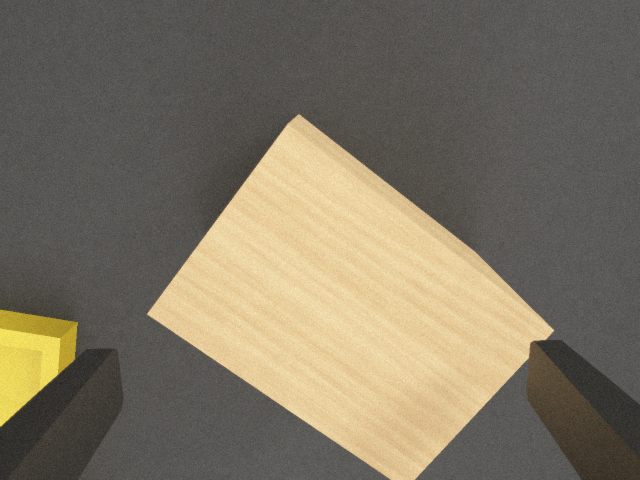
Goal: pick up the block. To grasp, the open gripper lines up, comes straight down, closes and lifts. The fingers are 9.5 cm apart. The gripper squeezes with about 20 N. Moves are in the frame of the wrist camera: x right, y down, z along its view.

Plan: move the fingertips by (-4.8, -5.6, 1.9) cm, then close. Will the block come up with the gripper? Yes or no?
No
